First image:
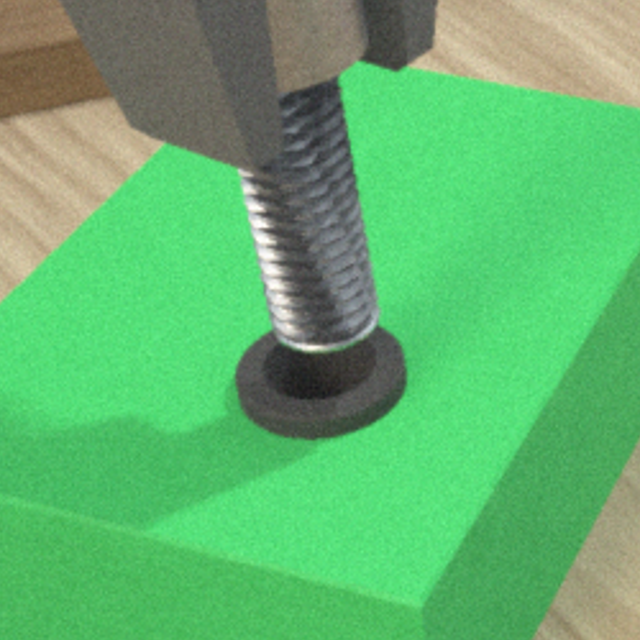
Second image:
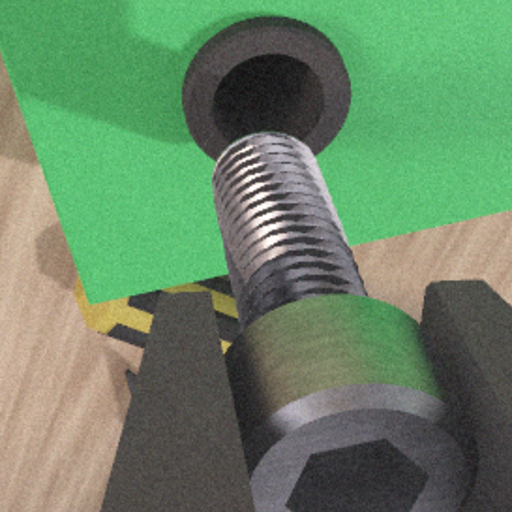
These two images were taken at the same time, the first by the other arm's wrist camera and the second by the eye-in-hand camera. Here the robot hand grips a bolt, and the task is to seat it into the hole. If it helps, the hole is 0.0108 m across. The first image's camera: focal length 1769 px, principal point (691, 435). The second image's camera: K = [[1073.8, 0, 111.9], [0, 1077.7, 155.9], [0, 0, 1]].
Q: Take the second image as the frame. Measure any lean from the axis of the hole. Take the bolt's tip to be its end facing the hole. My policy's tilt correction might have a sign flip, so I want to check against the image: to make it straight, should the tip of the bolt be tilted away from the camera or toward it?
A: The tip should be tilted toward the camera.

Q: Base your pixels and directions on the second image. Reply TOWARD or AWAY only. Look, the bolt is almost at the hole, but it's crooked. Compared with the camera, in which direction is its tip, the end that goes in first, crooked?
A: AWAY

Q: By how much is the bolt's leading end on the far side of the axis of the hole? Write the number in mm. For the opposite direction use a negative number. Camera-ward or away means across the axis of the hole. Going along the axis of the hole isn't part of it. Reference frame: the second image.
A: 2.8

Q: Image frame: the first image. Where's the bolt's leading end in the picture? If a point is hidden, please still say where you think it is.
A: (326, 322)

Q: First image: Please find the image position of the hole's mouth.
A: (319, 363)

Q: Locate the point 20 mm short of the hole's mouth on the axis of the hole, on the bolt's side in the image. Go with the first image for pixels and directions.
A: (288, 186)

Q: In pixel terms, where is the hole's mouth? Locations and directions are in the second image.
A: (268, 104)

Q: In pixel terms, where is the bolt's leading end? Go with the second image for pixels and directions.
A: (263, 175)

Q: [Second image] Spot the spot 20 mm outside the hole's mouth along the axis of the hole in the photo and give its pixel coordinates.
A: (307, 226)

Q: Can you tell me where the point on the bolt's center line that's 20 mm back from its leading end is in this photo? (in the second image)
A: (304, 312)

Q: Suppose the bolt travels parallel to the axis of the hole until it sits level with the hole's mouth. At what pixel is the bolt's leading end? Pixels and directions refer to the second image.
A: (252, 135)

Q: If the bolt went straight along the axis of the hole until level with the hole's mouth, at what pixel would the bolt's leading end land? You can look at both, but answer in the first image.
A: (337, 383)

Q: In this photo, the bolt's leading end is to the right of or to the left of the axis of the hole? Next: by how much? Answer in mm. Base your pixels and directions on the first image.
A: 1.3 mm right

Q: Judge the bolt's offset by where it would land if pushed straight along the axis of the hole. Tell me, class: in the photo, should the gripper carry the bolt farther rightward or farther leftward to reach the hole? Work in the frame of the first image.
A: It should carry it farther leftward.
